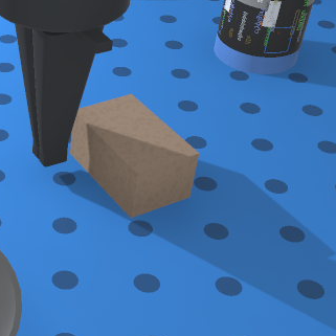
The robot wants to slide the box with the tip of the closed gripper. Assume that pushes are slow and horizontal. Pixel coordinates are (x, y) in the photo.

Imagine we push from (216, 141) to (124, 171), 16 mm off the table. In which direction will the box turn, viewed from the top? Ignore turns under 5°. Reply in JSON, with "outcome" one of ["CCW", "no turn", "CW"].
{"outcome": "CW"}
